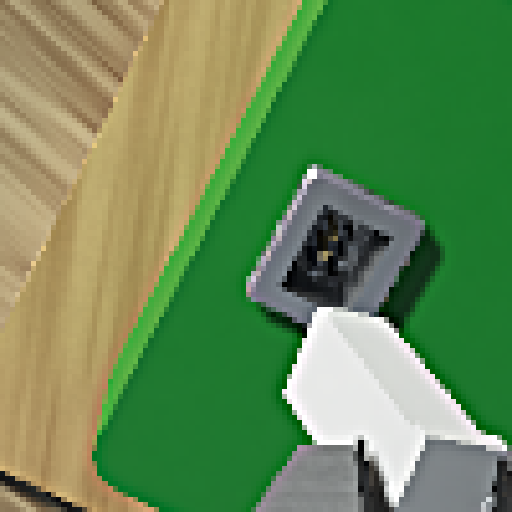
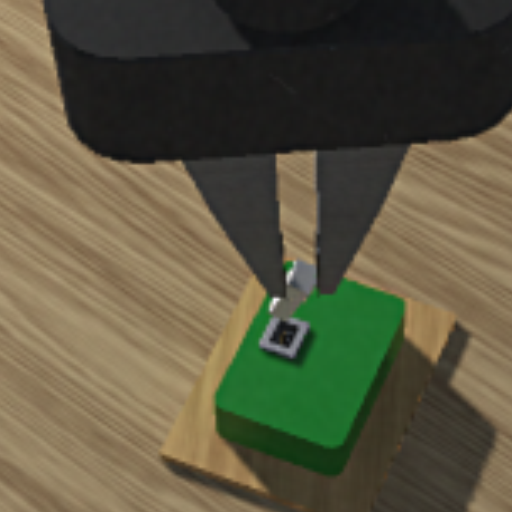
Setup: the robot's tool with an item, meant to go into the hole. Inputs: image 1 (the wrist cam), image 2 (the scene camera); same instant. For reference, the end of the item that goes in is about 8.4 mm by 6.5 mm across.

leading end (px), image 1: (333, 354)
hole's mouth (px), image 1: (335, 262)
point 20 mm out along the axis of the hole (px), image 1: (346, 336)
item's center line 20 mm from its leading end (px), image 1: (427, 481)
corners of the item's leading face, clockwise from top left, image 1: (317, 303), (384, 317), (348, 403), (282, 391)
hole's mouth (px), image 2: (284, 334)
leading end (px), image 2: (280, 307)
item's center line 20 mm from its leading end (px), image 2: (300, 280)
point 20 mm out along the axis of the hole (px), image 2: (283, 299)
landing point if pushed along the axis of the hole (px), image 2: (281, 339)
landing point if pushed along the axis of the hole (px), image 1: (324, 283)
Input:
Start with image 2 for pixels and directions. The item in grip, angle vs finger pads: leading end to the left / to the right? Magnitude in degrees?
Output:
left, 19°
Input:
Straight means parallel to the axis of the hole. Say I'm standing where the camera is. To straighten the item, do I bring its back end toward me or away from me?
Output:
Away
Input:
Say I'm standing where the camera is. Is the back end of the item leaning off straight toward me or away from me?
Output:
Toward
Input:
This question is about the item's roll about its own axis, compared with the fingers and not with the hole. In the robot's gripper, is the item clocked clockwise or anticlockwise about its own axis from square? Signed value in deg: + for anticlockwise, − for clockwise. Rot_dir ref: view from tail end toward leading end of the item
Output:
-21
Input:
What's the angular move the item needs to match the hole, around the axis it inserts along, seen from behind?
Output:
7 degrees clockwise
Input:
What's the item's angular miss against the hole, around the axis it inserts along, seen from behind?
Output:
7 degrees counterclockwise
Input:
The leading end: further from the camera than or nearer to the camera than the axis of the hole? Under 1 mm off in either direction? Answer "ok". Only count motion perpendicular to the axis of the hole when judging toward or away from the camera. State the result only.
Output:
nearer
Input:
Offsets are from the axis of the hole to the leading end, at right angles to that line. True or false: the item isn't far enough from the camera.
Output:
True
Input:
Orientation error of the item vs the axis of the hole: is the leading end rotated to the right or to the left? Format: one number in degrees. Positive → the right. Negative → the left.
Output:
-18
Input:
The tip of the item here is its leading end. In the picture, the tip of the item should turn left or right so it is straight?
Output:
right
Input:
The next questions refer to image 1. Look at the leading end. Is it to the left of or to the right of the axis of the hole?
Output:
left
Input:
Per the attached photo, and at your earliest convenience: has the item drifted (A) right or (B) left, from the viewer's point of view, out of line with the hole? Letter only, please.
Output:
B
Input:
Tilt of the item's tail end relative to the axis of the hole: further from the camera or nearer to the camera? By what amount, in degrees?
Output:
further, 11°
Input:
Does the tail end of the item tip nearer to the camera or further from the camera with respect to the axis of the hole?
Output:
further
